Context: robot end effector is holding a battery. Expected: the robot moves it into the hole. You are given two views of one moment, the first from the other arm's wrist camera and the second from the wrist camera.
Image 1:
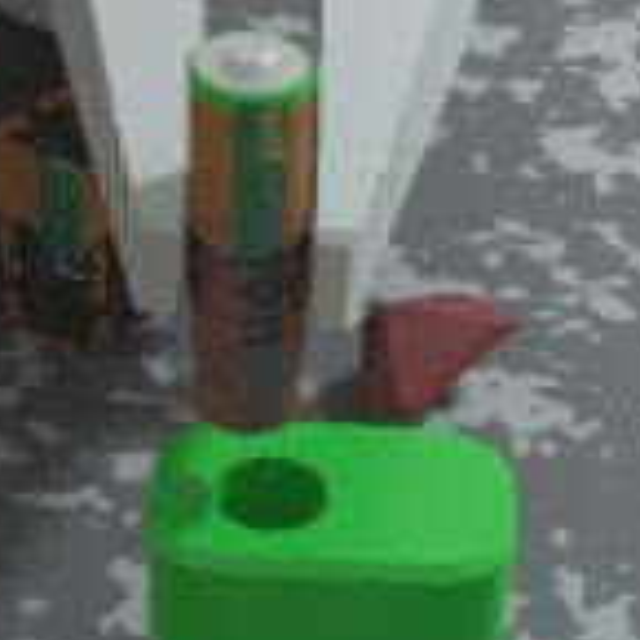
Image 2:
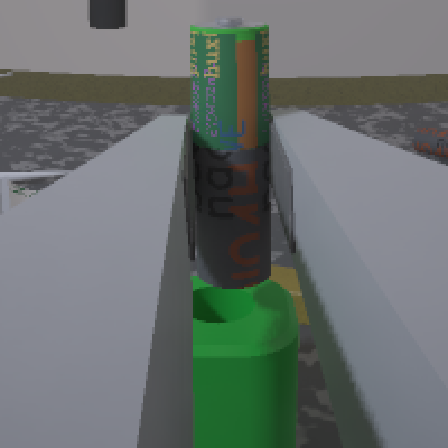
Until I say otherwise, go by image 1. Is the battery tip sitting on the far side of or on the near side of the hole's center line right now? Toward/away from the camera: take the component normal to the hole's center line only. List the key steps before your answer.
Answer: Image 1: lower end at (247, 401), hole at (270, 493)
Image 2: lower end at (234, 274), hole at (218, 303)
Let g be the gap along the axis, d the offset away from image 1's camera, and s the offset to the right in image 1
s ≈ -3.1 mm
In image 1 it looks 11.8 mm out along the axis: 0.77 g + 0.64 d = 11.8
In image 2 it looks 6.0 mm out along the axis: 0.85 g - 0.53 d - 0.02 s = 6.0
Solving: g = 10.6 mm, d = 5.7 mm
Answer: far side
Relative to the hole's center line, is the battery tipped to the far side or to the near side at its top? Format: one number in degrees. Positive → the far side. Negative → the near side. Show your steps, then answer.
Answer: Lower end at (247, 401)
50 mm back along its center line: (250, 62)
If it were straight, that would be at (248, 52)
The difference has a component of 9.0 px to the near side
At about 4.32 px/mm, that's 9.0 / 4.32 = 2.1 mm
Its top leans asin(2.1 / 50) = 2° that way, so its lower end points to the far side
Answer: -2
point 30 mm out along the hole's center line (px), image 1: (273, 304)
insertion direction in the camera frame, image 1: [-0.12, 0.73, 0.67]
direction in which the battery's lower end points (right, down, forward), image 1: [-0.13, 0.70, 0.70]
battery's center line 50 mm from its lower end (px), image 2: (229, 24)
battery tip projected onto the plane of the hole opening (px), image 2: (235, 317)
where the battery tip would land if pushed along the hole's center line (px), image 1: (247, 465)
